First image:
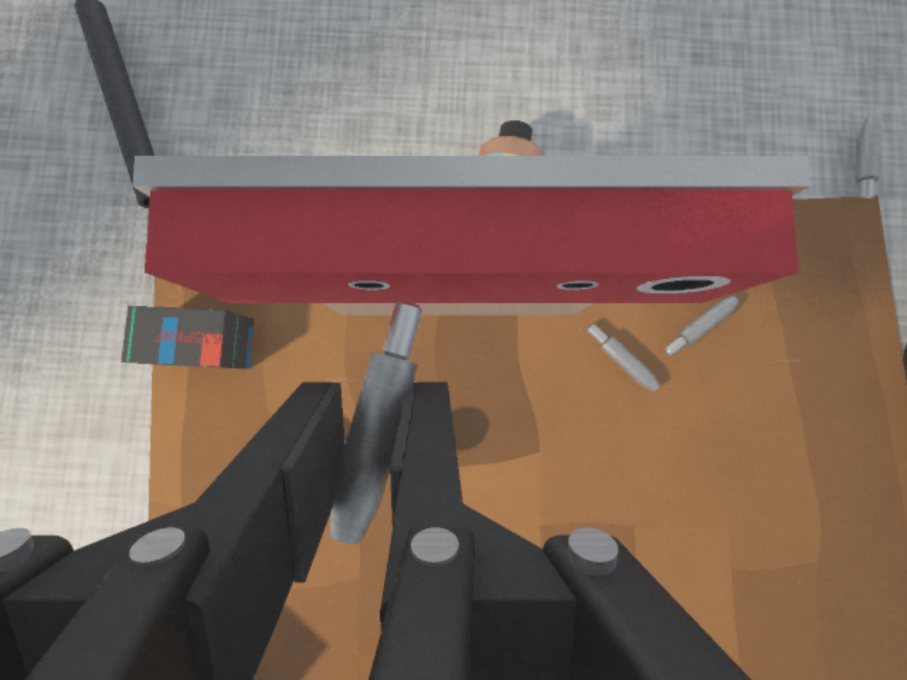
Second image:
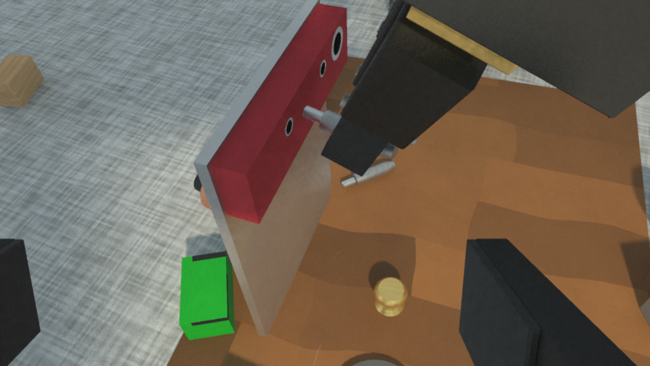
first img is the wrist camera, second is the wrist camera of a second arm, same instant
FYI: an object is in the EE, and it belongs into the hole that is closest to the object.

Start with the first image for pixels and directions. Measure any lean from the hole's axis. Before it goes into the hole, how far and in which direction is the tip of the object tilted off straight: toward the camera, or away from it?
3° toward the camera
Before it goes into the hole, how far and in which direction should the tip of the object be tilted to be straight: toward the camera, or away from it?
3° away from the camera
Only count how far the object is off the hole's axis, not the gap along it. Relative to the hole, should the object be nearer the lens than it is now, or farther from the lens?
Farther
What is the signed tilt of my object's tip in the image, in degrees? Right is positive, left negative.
15°
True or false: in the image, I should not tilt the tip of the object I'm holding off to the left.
False
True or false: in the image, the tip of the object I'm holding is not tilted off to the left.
True
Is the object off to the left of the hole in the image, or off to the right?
It's off to the right.
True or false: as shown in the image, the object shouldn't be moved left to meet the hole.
False
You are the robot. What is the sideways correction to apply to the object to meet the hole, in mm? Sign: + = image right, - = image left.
-8.1 mm
